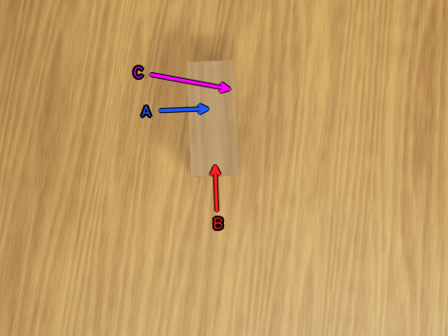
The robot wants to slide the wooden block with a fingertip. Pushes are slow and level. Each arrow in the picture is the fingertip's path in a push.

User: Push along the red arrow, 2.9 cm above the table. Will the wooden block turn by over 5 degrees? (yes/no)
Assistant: no
